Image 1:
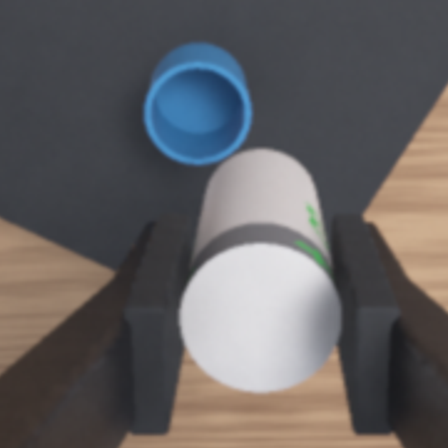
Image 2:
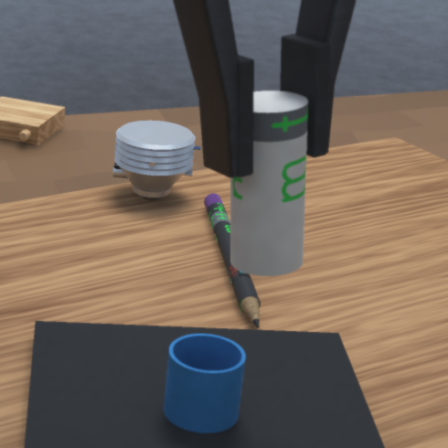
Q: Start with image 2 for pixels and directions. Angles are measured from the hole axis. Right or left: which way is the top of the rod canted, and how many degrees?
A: Left, 6 degrees

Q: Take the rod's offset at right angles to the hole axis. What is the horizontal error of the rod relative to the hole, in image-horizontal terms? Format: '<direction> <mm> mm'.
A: right 17.6 mm

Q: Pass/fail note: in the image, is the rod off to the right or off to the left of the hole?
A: Off to the right

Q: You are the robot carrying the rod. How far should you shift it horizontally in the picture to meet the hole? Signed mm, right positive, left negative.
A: -17.6 mm
